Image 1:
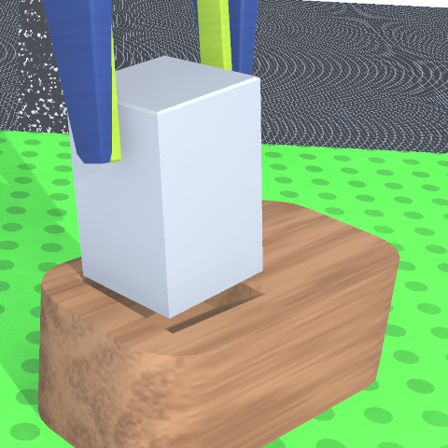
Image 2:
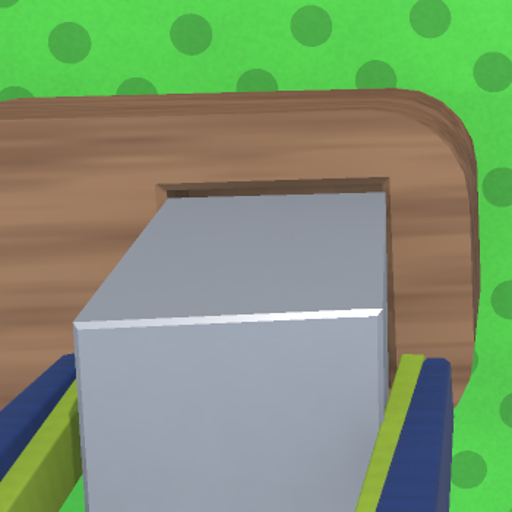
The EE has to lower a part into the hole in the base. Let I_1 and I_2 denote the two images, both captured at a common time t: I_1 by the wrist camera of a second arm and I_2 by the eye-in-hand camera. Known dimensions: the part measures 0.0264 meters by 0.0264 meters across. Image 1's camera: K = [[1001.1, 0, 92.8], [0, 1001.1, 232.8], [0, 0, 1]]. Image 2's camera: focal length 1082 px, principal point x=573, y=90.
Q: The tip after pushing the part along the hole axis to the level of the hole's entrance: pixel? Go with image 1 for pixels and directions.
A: x=171, y=285

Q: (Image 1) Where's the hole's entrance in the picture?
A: x=172, y=283

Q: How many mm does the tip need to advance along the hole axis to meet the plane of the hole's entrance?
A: 2.4 mm

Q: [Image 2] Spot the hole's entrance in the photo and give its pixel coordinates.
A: x=278, y=293

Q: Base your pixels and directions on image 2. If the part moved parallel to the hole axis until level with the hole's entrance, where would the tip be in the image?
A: x=286, y=289

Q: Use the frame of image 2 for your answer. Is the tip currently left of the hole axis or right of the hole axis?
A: right

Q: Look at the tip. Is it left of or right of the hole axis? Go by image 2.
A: right

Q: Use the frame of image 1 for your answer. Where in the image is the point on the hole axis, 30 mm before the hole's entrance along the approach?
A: x=184, y=148

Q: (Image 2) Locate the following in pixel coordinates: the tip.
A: x=282, y=294

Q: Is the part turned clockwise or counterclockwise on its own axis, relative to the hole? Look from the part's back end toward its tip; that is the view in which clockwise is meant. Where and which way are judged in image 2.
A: clockwise

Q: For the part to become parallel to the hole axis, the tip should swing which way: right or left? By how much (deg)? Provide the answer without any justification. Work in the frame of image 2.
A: right, 6°

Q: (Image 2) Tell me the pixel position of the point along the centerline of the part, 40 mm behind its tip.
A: x=238, y=446

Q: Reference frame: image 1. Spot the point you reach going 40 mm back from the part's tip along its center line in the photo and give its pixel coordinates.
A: x=161, y=90

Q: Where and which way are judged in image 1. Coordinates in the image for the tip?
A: x=172, y=275

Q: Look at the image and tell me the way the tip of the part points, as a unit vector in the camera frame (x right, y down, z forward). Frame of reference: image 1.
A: [0.08, 0.90, 0.43]

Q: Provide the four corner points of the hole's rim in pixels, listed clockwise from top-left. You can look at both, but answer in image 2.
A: x=164, y=192, x=381, y=185, x=389, y=391, x=176, y=400

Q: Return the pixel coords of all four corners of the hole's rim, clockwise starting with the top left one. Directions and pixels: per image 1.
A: x=80, y=276, x=172, y=244, x=265, y=290, x=172, y=329

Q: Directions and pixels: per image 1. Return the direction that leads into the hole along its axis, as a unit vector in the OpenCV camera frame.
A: [-0.05, 0.91, 0.42]

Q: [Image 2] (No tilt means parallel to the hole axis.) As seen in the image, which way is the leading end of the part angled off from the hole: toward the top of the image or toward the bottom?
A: top

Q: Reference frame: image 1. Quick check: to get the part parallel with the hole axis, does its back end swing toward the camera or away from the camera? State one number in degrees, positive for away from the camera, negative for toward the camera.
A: 1
